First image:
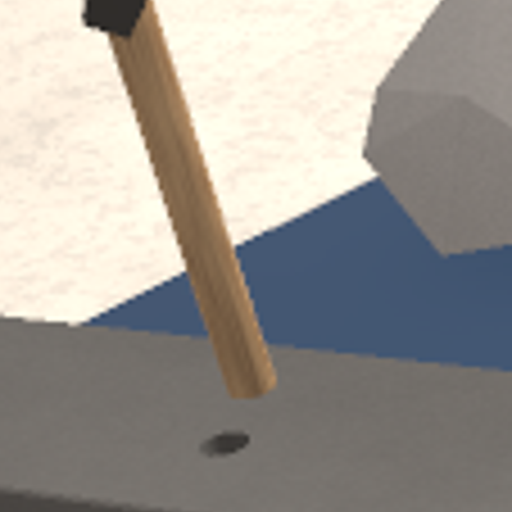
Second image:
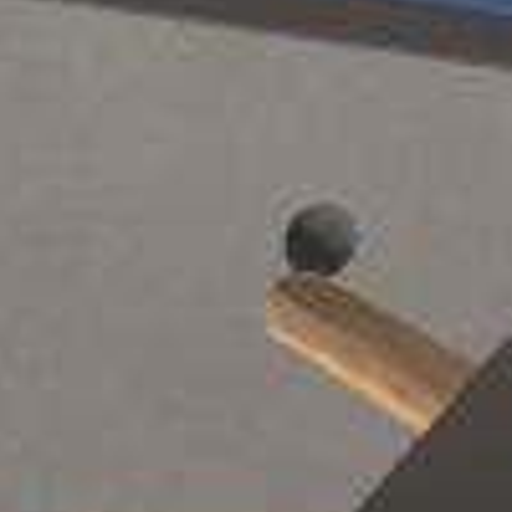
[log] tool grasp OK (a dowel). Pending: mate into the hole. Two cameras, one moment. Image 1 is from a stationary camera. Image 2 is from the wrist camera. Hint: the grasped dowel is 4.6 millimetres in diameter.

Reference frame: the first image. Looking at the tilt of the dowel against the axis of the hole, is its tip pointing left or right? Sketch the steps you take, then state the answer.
Tip at (252, 386)
30 mm back along its center line: (155, 94)
If it were straight, that would be at (165, 84)
The difference has a component of 12.5 px left
At about 11.57 px/mm, that's 12.5 / 11.57 = 1.1 mm
Its rear end leans asin(1.1 / 30) = 2° that way, so its tip points right
Answer: Right
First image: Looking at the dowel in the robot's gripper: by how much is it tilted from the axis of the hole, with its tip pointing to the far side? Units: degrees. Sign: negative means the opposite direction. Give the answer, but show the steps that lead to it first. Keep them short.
Tip at (252, 386)
30 mm back along its center line: (155, 94)
If it were straight, that would be at (165, 84)
The difference has a component of 6.5 px to the near side
At about 3.71 px/mm, that's 6.5 / 3.71 = 1.8 mm
Its rear end leans asin(1.8 / 30) = 3° that way, so its tip points to the far side
Answer: 3
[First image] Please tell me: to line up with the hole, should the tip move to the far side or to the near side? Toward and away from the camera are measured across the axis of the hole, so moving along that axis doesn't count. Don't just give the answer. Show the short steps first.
The first image: tip at (252, 386), hole at (224, 444)
The second image: tip at (301, 307), hole at (321, 240)
Let g be the gap along the axis, d the offset away from the first image's camera, and s the offset to the right in the first image
s ≈ 3.9 mm
In the first image it looks 4.5 mm out along the axis: 0.91 g + 0.41 d = 4.5
In the second image it looks 1.4 mm out along the axis: 0.43 g + 0.85 d - 0.29 s = 1.4
Solving: g = 4.7 mm, d = 0.6 mm
Answer: Near side
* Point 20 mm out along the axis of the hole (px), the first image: (166, 249)
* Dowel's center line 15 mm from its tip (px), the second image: (395, 365)
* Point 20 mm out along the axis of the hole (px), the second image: (448, 332)
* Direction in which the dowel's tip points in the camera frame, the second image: [-0.48, -0.14, 0.86]
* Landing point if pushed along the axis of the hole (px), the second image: (274, 286)
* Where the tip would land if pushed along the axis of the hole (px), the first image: (265, 431)
